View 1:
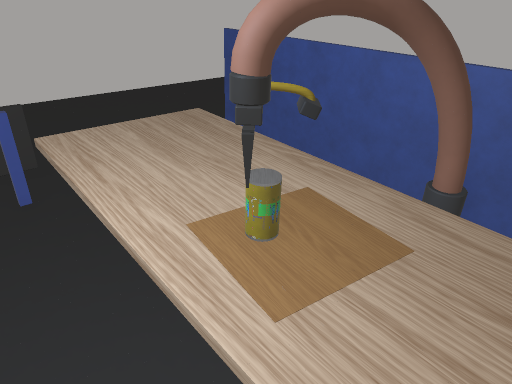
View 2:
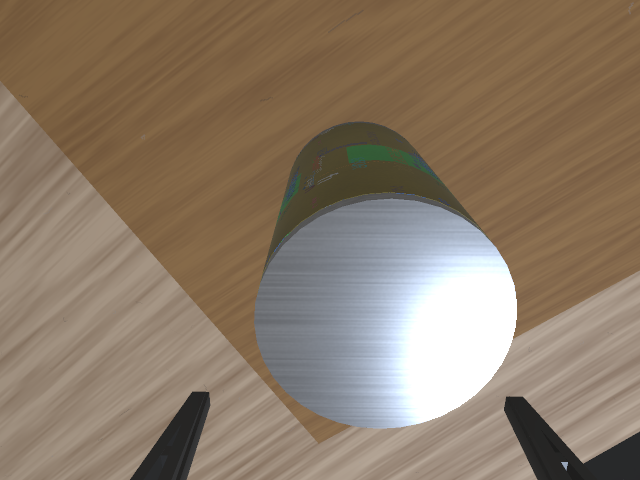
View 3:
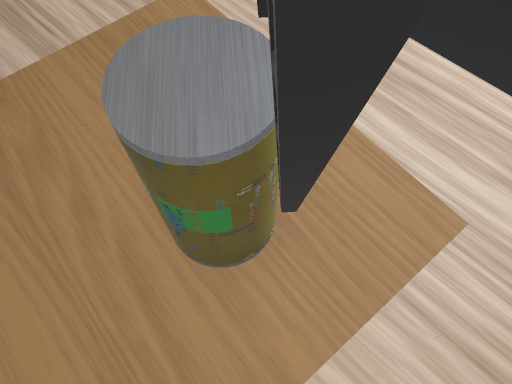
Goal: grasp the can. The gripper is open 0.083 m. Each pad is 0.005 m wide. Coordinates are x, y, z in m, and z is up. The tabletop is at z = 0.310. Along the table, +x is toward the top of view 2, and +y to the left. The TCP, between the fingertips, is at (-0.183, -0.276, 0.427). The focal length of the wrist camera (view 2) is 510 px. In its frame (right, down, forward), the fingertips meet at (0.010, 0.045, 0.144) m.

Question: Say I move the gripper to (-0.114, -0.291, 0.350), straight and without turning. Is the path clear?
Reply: Yes.

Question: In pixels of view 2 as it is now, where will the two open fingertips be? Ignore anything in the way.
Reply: (277, 112) and (500, 114)

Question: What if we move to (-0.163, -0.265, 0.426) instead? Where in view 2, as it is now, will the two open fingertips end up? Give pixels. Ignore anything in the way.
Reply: (163, 333) and (472, 337)

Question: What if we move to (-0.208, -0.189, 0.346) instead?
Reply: (60, 325) and (244, 327)

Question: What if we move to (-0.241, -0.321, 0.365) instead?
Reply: (352, 415) and (543, 418)

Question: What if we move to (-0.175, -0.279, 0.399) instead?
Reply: (235, 322) and (488, 326)

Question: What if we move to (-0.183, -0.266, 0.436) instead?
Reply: (163, 420) and (477, 425)

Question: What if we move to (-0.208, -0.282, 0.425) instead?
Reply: (238, 460) and (512, 465)
